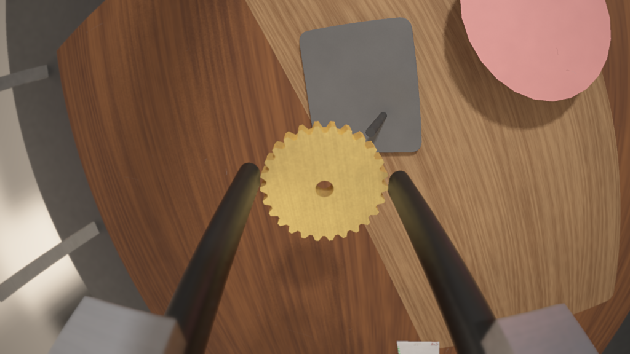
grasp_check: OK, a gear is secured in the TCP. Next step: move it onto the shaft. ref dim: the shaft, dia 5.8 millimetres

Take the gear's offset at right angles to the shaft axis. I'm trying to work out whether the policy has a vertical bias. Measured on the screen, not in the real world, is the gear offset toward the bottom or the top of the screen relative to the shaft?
Bottom
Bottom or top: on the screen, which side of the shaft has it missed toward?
bottom
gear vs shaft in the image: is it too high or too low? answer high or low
low
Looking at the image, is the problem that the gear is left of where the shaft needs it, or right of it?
It's left of it.
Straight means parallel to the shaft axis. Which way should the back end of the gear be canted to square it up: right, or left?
It should be canted left.
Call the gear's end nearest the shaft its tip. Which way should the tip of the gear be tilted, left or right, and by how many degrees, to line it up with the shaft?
Right, 21 degrees
